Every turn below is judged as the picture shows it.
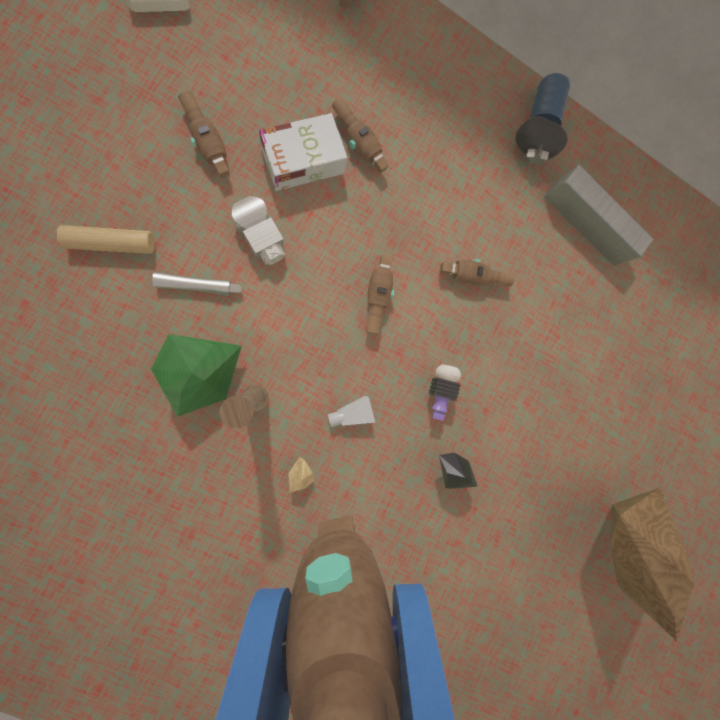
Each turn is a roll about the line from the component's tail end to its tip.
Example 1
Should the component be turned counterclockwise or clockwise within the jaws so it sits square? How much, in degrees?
Clockwise, 10 degrees
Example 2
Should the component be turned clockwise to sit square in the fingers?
Yes
